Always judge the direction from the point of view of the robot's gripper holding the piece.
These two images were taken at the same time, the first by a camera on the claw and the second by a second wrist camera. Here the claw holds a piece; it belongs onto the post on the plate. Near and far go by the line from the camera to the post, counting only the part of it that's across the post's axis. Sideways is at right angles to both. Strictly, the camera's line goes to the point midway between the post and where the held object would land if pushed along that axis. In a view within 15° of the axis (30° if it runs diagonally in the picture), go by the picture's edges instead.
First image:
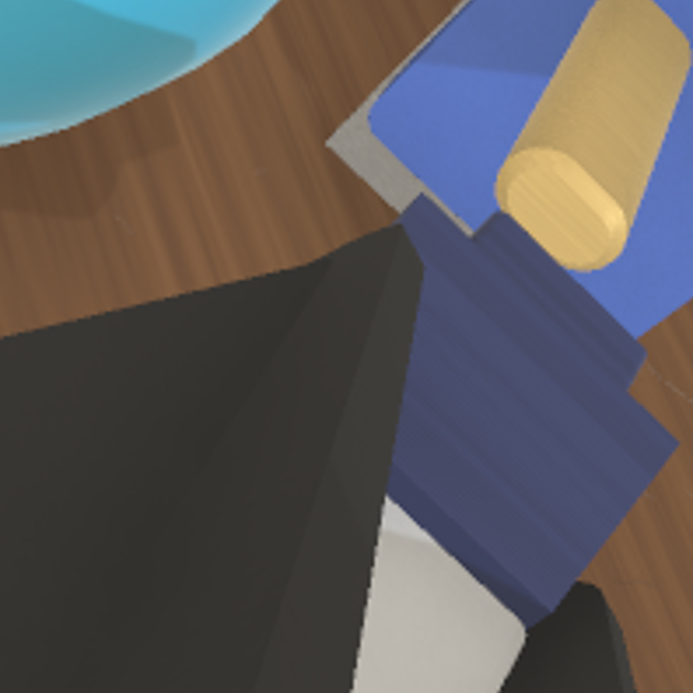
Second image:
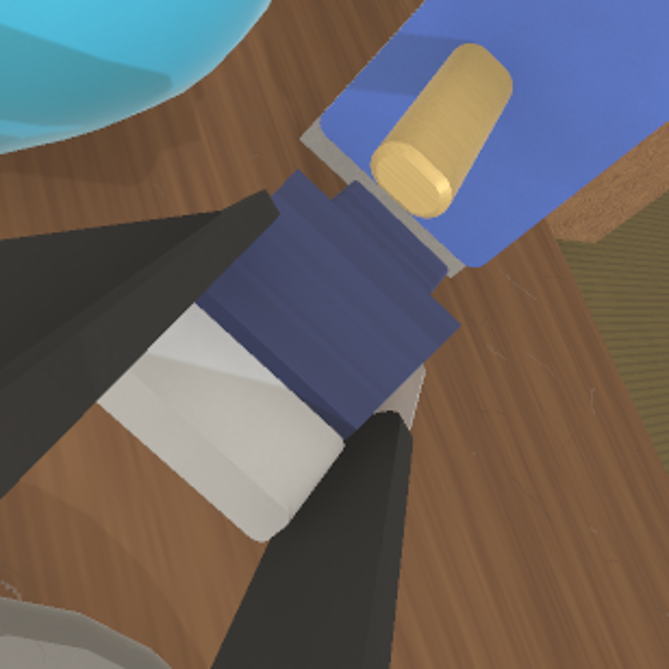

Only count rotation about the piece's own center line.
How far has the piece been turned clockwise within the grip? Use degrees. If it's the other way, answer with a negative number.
-19
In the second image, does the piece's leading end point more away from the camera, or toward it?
Away
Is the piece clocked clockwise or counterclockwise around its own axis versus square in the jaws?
Counterclockwise
